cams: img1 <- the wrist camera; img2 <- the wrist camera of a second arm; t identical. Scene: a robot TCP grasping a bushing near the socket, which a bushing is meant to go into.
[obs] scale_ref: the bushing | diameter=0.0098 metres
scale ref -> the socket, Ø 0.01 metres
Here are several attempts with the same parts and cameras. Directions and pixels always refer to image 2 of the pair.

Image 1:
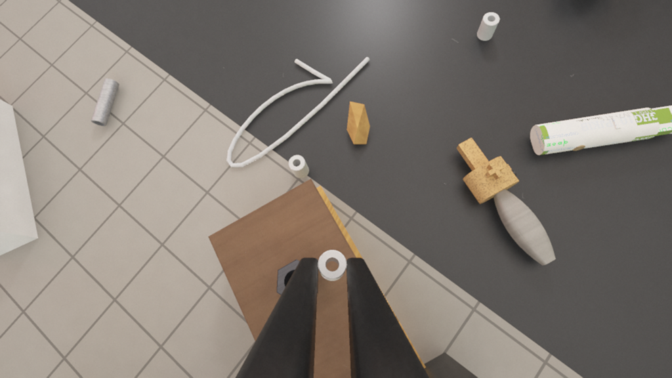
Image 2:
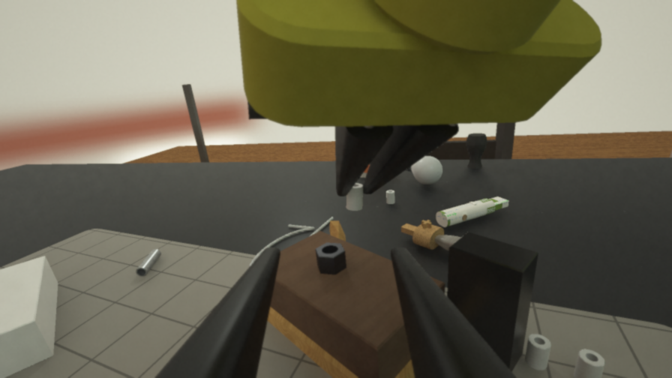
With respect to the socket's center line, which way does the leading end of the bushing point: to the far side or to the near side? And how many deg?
Near side, 1 degree

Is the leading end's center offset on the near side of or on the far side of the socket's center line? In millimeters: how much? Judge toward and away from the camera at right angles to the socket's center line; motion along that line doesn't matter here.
Far side, 8 mm

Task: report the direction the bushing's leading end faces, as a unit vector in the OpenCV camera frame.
[-0.01, 0.95, 0.33]

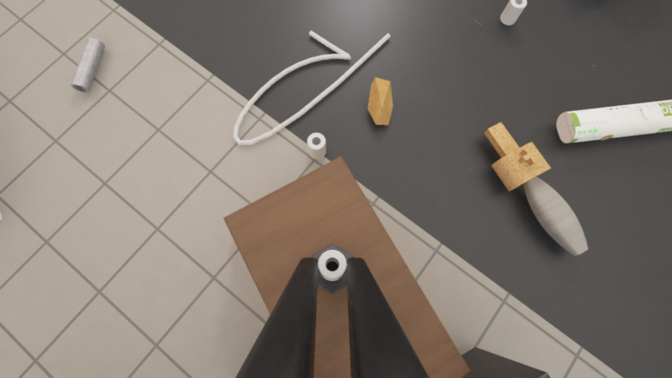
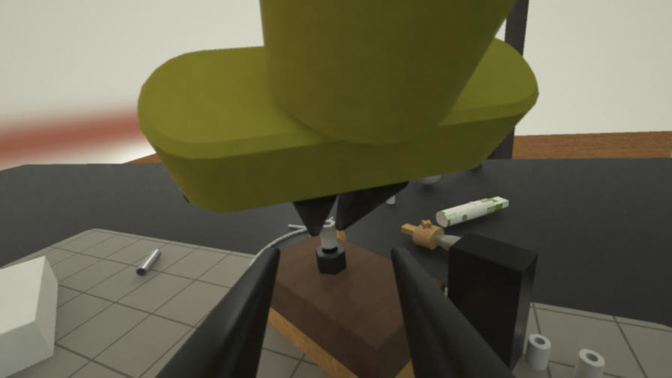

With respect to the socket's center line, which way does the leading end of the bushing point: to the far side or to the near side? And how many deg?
0 degrees

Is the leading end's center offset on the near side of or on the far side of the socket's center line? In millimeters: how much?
0 mm

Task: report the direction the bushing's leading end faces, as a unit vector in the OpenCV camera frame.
[0.09, 0.93, 0.35]

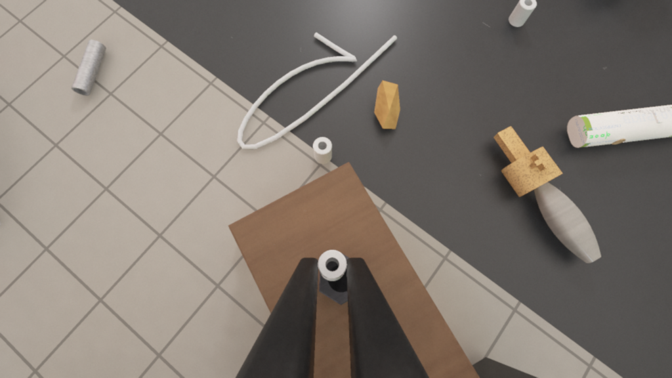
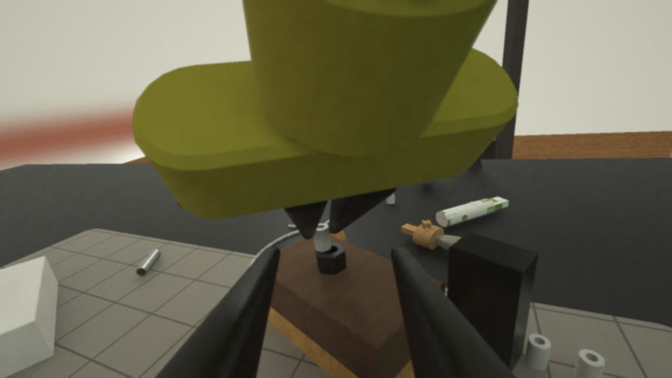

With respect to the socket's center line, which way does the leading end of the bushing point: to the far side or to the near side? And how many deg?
0 degrees

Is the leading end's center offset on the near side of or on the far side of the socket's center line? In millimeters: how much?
Far side, 3 mm

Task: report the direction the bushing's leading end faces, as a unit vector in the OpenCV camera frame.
[0.09, 0.93, 0.35]
